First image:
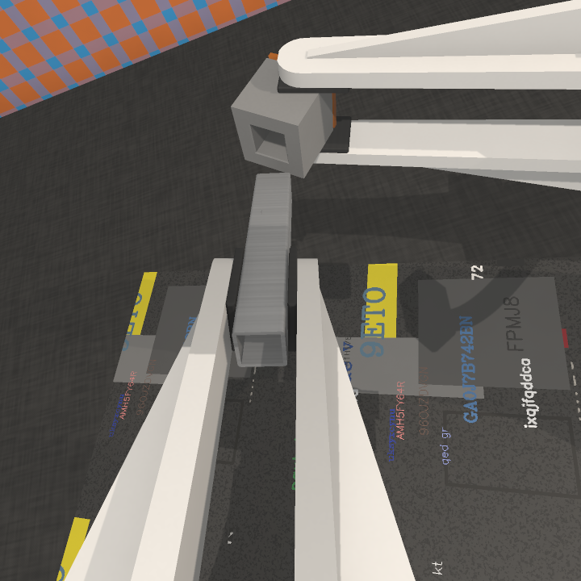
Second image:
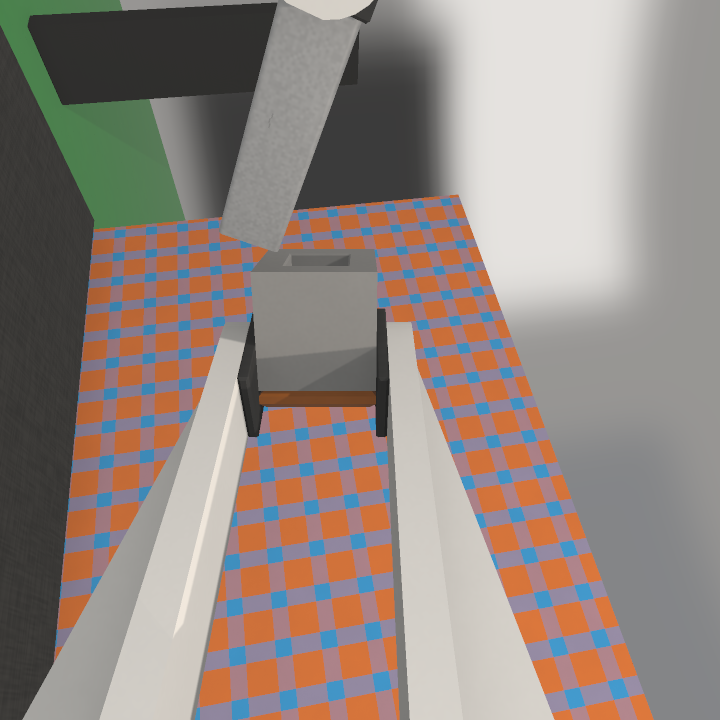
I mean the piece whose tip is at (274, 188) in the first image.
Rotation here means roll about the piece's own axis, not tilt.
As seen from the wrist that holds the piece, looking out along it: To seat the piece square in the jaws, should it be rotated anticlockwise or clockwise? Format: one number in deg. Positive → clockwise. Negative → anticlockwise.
3
